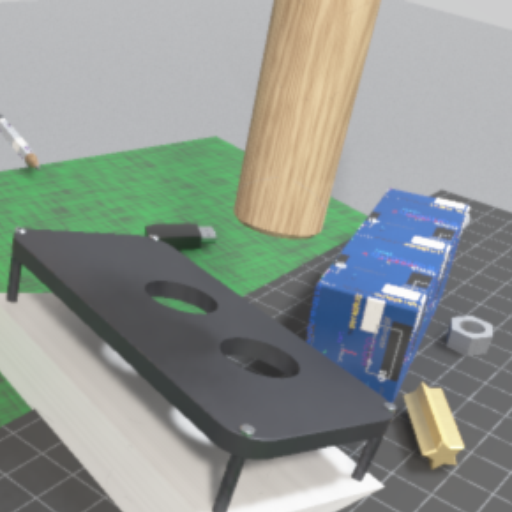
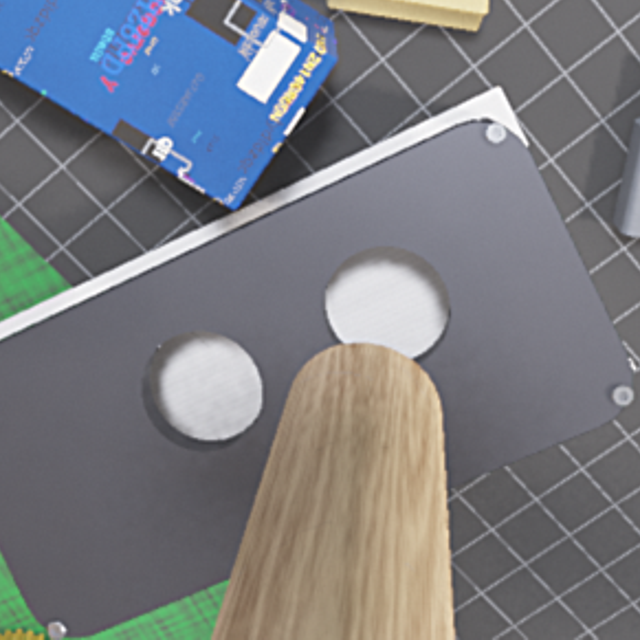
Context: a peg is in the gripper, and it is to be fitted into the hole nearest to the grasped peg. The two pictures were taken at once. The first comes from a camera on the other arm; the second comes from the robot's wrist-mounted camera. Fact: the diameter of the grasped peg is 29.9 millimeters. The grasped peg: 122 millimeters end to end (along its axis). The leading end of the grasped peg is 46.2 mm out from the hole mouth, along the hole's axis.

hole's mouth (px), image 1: (260, 357)
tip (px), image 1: (276, 226)
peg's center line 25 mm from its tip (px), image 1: (294, 146)
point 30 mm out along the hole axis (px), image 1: (285, 280)
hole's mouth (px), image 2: (386, 309)
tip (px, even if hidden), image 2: (364, 411)
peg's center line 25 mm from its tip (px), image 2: (355, 478)
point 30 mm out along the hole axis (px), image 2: (382, 345)
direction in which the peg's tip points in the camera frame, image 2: [0.13, -0.16, 0.98]
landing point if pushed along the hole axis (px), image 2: (374, 342)
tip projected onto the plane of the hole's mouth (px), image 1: (237, 349)
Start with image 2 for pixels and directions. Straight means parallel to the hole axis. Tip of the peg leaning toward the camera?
Yes
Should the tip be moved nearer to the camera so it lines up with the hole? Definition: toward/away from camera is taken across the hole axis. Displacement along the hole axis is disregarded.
yes
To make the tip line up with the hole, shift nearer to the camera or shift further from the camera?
nearer
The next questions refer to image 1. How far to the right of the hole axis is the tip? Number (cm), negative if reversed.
-0.9
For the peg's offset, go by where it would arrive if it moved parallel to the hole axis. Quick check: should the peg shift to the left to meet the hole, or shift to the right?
It should shift to the right.
